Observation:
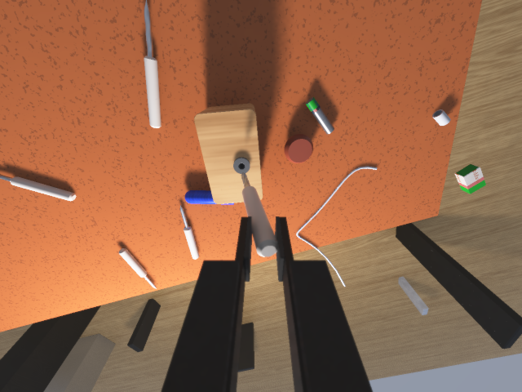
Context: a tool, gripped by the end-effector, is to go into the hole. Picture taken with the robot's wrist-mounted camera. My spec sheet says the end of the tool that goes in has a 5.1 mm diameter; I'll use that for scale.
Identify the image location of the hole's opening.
(241, 166)

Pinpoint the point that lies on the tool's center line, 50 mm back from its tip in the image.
(251, 198)

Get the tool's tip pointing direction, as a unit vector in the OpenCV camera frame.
[-0.20, -0.49, 0.85]

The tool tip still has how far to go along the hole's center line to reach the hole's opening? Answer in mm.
Can't tell exactly from this far: roughly 3 to 23 mm. A closer look would help.

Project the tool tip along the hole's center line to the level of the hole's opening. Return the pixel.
(243, 169)

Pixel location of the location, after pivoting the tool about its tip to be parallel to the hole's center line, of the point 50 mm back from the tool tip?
(240, 199)

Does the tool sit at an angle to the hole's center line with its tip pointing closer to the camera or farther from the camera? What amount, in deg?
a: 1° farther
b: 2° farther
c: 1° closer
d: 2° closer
b

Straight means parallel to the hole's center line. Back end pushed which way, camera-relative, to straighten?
Away from the camera.

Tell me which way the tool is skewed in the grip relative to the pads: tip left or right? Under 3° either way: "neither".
left

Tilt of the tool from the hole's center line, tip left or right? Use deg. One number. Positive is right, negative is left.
-8

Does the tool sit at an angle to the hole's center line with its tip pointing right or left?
left
